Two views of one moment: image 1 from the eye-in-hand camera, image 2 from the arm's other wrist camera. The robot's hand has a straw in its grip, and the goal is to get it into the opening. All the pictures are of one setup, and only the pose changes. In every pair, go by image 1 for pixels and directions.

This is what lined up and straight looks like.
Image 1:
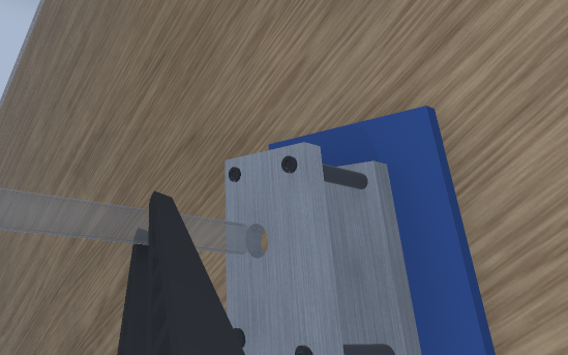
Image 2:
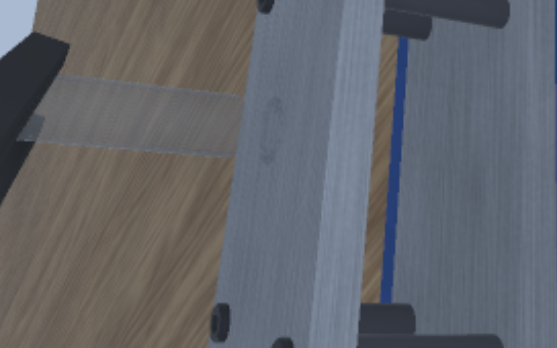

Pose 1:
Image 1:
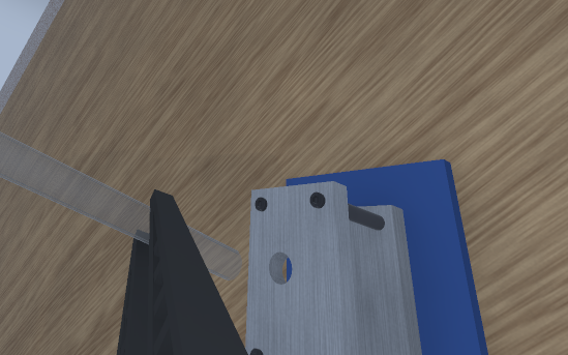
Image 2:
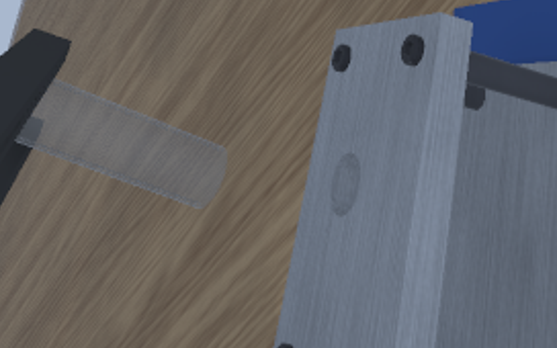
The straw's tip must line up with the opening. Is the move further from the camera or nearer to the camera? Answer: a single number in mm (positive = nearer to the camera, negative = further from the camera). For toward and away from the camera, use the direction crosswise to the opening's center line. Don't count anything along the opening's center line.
-3.5

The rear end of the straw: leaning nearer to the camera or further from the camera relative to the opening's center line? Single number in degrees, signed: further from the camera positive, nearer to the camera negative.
-3

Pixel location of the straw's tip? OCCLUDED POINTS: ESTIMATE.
x=230, y=264

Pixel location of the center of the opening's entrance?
x=280, y=267
